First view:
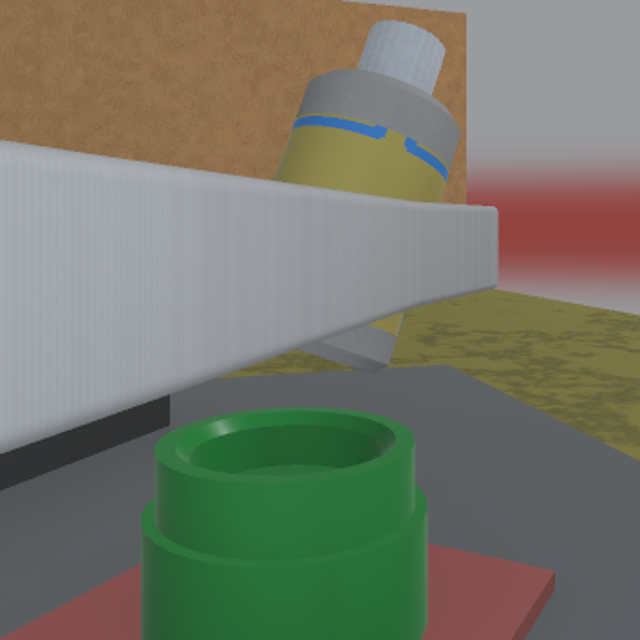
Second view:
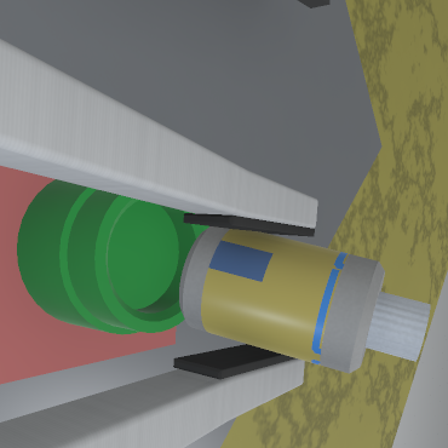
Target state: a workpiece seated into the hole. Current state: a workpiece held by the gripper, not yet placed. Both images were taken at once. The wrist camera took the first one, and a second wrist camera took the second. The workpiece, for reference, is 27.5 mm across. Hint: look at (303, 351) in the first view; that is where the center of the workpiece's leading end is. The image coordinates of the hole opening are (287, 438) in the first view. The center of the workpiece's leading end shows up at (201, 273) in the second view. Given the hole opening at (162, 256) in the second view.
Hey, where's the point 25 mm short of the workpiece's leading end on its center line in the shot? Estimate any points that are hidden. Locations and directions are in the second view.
(295, 298)

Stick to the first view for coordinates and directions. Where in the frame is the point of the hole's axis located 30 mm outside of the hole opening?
(287, 255)

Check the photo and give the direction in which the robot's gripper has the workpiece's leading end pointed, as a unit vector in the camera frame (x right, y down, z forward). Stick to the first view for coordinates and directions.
[-0.30, 0.93, -0.20]

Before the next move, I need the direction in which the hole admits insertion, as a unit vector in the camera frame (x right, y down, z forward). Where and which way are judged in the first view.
[0.00, 1.00, 0.00]

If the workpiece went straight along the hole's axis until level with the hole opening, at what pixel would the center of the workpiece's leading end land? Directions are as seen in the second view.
(160, 268)

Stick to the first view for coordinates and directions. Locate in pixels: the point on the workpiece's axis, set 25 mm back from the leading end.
(352, 207)

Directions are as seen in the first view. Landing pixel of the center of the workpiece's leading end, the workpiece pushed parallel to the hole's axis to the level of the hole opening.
(303, 441)

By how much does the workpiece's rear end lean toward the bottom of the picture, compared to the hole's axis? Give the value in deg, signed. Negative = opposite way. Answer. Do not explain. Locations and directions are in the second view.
+8

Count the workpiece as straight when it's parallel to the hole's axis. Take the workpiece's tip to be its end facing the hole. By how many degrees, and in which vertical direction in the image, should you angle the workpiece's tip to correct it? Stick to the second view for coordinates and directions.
8° down

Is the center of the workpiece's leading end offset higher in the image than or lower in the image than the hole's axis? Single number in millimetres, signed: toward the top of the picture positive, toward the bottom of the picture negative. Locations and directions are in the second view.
-3

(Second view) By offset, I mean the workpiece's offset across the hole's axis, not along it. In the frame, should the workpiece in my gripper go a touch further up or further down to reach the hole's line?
up

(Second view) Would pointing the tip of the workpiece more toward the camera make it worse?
Yes

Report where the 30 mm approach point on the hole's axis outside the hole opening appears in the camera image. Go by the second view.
(252, 265)

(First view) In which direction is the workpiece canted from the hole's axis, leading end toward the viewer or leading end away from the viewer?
toward

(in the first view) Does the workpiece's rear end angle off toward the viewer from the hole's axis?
no
